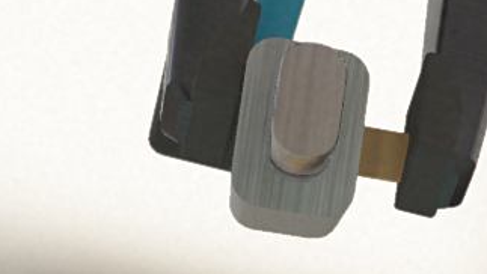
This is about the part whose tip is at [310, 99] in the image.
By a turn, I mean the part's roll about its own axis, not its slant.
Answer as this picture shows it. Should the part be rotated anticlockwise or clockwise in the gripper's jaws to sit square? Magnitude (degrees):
Clockwise, 5°

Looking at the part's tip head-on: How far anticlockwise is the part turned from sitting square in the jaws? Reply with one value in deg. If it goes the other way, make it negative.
5

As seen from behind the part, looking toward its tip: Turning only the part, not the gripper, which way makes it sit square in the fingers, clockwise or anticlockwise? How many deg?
Anticlockwise, 5°

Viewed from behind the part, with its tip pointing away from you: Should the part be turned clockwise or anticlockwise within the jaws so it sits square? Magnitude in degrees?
Anticlockwise, 5°
